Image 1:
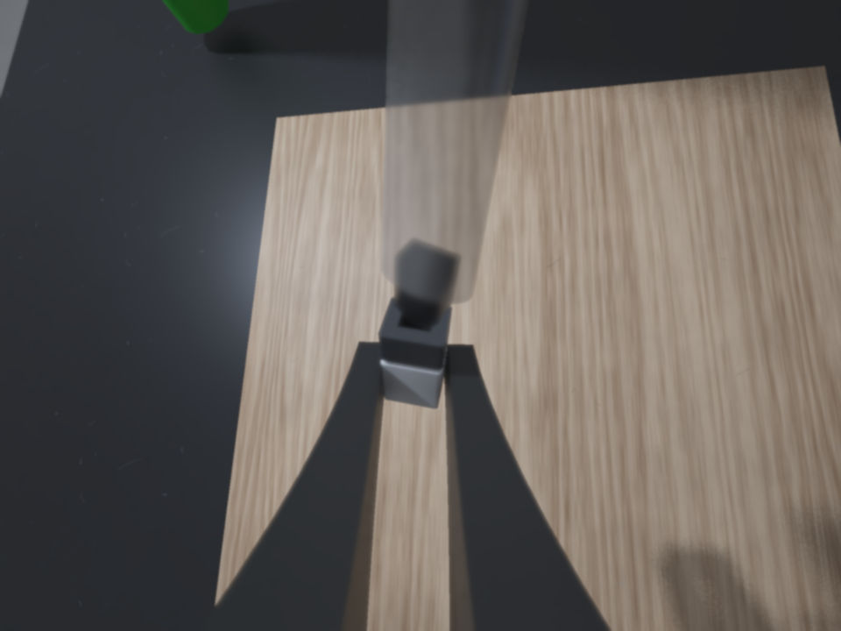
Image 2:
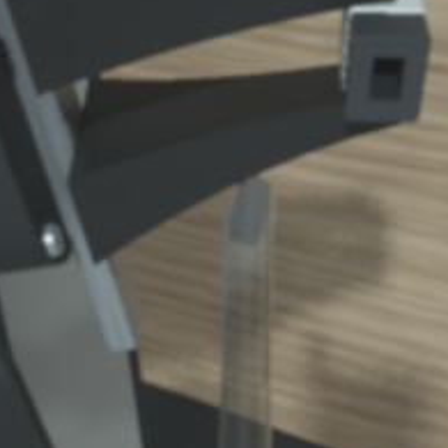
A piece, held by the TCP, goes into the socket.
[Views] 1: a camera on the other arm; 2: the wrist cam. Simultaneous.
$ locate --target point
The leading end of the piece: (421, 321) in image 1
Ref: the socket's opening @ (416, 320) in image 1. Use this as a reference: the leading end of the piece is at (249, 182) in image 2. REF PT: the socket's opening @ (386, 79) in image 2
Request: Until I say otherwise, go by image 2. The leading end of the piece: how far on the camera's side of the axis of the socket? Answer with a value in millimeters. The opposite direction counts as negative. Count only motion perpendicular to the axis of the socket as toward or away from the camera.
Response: -1.9

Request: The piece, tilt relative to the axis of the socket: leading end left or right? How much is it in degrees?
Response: 0°

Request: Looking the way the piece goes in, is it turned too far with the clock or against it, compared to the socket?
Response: With it

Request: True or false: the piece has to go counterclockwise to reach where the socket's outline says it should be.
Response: True.

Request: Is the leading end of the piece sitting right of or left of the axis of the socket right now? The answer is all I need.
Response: left

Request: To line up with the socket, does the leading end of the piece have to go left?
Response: no

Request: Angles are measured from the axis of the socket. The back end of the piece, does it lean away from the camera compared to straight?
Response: Yes

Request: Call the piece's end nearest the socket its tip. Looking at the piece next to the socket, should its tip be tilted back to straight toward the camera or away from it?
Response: Its tip should be tilted back away from the camera.

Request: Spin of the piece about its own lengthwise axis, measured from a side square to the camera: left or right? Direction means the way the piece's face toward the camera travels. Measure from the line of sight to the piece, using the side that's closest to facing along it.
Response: right

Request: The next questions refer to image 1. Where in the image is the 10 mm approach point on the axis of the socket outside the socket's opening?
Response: (416, 281)

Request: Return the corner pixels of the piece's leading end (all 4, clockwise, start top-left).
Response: (415, 312), (433, 320), (427, 329), (409, 321)

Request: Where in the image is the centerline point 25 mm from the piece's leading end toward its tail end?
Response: (447, 75)

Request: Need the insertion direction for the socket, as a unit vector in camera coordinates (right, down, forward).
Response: [-0.02, 0.68, 0.73]

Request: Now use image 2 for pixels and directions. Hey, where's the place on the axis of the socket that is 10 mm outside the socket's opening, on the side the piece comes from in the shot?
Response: (392, 114)

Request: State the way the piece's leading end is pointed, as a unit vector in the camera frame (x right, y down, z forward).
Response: [0.02, -0.76, 0.65]

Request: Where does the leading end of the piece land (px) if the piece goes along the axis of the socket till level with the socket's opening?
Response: (253, 104)

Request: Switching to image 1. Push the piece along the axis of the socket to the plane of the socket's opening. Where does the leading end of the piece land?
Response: (418, 410)
